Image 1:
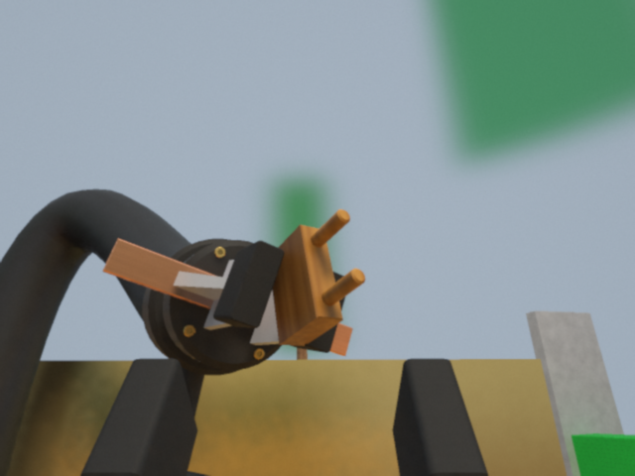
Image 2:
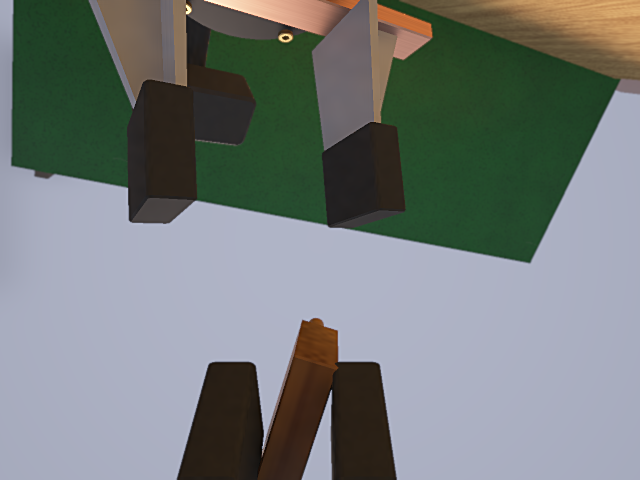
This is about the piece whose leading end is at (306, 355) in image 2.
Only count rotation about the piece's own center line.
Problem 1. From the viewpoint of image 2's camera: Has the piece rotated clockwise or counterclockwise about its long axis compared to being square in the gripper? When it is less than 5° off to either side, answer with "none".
clockwise

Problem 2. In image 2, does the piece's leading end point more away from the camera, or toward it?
away

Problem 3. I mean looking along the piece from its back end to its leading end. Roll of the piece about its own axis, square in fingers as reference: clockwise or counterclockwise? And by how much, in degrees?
17° clockwise

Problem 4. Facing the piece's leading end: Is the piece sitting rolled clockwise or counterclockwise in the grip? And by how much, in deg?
17° counterclockwise
